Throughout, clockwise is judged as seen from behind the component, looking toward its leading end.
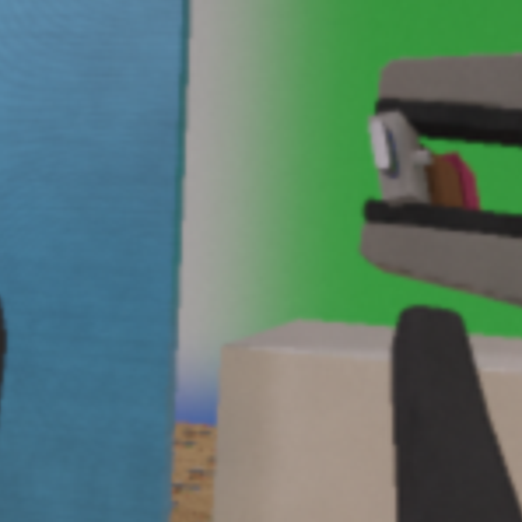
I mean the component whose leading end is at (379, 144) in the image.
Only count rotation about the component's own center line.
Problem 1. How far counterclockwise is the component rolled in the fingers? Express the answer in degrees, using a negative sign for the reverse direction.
-16
